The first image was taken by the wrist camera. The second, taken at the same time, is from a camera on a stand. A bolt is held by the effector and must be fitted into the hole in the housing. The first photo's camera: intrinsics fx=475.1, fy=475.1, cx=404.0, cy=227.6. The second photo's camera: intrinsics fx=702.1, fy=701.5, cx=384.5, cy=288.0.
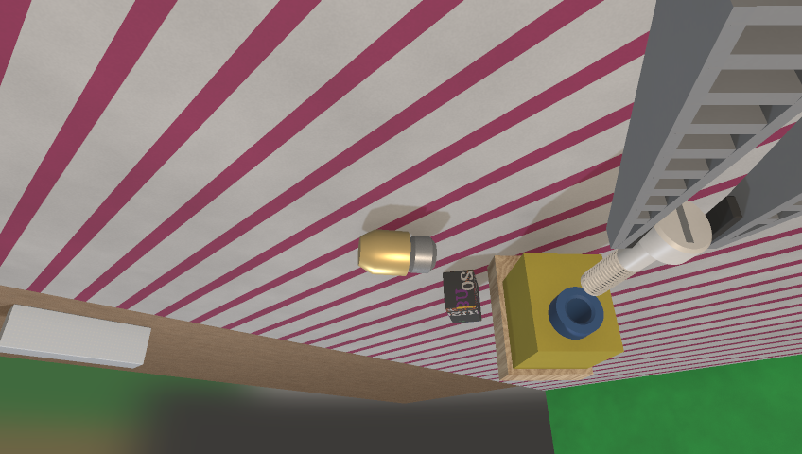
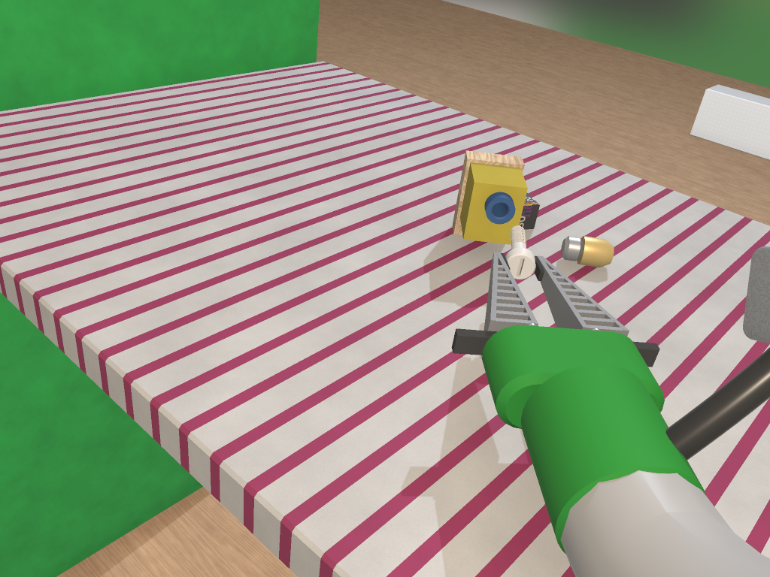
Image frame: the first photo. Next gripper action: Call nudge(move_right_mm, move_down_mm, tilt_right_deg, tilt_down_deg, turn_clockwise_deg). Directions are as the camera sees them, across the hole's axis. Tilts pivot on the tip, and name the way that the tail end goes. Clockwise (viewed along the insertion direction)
nudge(8.3, -0.1, -6, 0, 0)
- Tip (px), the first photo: (592, 284)
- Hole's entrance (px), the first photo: (580, 309)
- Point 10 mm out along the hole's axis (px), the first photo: (589, 302)
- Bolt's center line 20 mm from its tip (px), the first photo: (622, 263)
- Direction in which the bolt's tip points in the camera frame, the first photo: [-0.18, 0.46, 0.87]
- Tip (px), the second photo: (517, 231)
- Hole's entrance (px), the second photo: (500, 211)
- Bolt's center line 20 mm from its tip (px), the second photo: (518, 245)
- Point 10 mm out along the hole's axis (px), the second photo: (502, 217)
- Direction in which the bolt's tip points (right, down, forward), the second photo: [0.13, -0.51, 0.85]
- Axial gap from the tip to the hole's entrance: 31 mm
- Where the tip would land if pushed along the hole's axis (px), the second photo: (511, 212)
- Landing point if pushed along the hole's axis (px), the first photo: (561, 309)
